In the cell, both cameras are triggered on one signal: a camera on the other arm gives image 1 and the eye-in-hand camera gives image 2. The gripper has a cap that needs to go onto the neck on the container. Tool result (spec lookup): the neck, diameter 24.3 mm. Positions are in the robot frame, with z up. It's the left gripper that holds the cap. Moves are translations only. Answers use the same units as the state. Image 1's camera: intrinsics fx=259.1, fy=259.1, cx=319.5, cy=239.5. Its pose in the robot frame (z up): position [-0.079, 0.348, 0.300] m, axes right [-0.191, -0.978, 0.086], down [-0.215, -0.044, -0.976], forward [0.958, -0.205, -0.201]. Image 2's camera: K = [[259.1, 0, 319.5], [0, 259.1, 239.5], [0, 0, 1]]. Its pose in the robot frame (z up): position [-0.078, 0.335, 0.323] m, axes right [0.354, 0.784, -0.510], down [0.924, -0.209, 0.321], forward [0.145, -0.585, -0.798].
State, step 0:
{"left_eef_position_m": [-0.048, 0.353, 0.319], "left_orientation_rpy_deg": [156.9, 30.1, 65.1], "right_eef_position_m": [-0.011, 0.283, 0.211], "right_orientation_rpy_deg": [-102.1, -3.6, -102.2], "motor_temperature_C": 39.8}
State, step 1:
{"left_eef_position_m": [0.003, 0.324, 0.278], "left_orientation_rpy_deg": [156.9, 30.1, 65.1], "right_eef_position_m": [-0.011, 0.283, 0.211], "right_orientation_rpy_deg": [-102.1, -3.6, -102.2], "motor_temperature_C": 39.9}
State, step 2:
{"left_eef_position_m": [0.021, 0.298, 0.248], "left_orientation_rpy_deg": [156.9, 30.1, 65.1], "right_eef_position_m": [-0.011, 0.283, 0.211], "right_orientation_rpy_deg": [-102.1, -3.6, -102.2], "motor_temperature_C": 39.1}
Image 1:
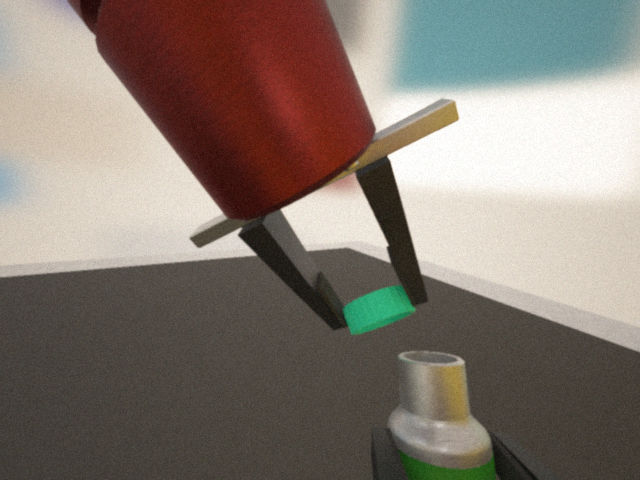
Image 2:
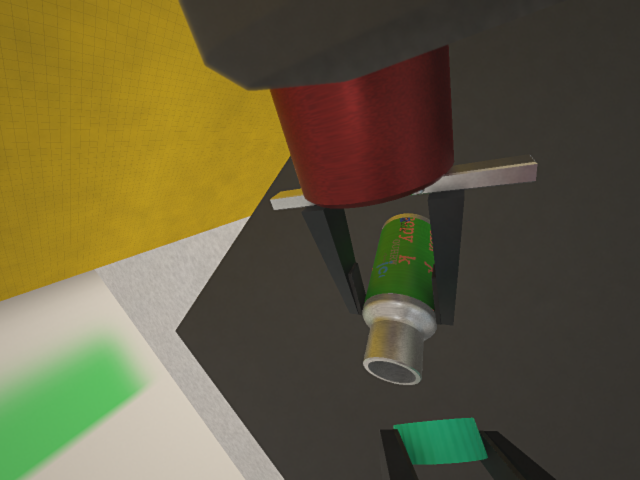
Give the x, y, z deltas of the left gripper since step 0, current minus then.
[0.069, -0.055, -0.071]

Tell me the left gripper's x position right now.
0.021

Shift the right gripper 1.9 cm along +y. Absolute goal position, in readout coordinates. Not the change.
[-0.011, 0.302, 0.211]
